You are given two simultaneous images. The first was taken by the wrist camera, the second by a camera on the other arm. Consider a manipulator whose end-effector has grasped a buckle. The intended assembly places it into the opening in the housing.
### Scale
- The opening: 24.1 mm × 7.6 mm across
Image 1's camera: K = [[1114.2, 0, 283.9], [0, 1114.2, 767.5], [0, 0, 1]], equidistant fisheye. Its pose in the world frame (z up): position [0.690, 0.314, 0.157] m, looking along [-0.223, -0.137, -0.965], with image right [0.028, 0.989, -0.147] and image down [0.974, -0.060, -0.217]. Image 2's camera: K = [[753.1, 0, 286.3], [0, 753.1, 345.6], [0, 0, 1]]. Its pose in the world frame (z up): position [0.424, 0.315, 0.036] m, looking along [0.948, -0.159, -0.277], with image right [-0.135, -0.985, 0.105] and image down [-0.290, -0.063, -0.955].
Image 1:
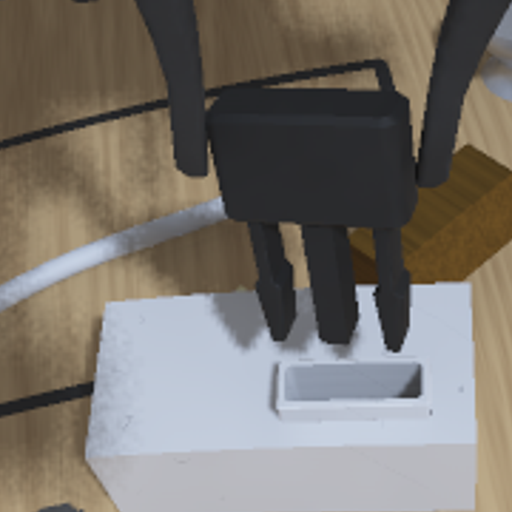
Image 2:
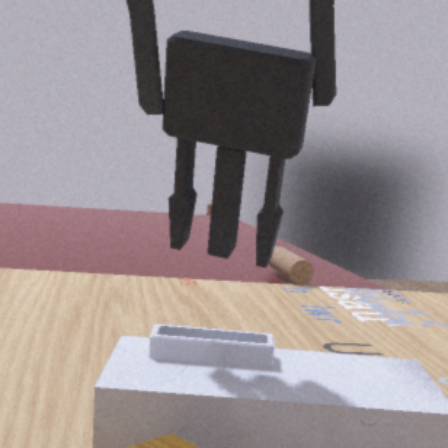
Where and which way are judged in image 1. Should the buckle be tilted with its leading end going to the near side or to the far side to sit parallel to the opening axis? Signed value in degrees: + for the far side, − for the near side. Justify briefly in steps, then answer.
If it were straight, the buckle would be seen about 35° from end-on
It's seen about 51° from end-on
Its top leans 51 - 35 = 16° to the far side, so its leading end points to the near side
Final answer: 16
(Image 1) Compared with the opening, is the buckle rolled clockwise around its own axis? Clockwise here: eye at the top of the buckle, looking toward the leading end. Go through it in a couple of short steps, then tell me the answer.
Across its leading end, its midline runs from x=277, y=327 to x=405, y=338
Matched to the opening, that would run from x=274, y=336 to x=406, y=329
So it's rolled about 12° clockwise
Final answer: yes
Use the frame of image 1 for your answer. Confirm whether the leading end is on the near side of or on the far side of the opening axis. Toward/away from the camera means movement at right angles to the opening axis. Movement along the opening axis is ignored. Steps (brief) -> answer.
Image 1: leading end at x=340, y=332, opening at x=353, y=381
Image 2: leading end at x=221, y=251, opening at x=213, y=334
Let g be the gap along the axis, d the offset away from image 1's camera, and s the offset to the right in image 1
s ≈ -0.6 mm
In image 1 it looks 8.2 mm out along the axis: 0.54 g + 0.84 d = 8.2
In image 2 it looks 17.9 mm out along the axis: 0.96 g - 0.27 d - 0.04 s = 17.9
Solving: g = 18.1 mm, d = -1.9 mm
Final answer: near side
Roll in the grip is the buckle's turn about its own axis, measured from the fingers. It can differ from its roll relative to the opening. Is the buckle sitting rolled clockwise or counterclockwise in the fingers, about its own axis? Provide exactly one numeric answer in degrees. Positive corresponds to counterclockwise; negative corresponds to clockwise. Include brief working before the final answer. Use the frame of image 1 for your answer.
Across its leading end, its midline runs from x=277, y=327 to x=405, y=338
Square in the fingers, that would run from x=274, y=337 to x=406, y=328
So it's rolled about 15° clockwise
Final answer: -15
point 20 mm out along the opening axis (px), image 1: x=341, y=315
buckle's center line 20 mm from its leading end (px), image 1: x=324, y=231
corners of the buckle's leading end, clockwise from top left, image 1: x=283, y=313, x=410, y=325, x=400, y=352, x=271, y=340
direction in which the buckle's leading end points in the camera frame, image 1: [0.15, 0.47, 0.87]
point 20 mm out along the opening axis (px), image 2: x=220, y=244
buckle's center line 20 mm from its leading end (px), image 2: x=230, y=161
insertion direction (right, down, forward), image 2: [-0.11, 0.96, 0.28]
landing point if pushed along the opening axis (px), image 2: x=215, y=332
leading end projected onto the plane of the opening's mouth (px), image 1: x=351, y=390
